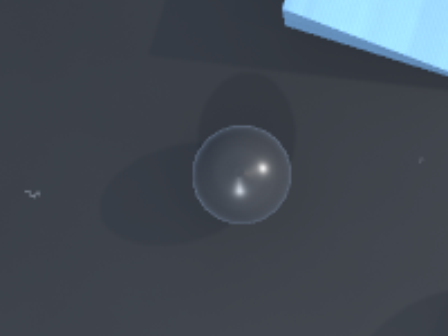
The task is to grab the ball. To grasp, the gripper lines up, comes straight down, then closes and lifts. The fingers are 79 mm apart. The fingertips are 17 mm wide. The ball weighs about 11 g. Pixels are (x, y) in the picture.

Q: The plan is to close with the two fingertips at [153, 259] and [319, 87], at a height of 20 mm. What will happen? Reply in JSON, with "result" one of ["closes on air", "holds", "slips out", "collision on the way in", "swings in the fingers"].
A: {"result": "holds"}
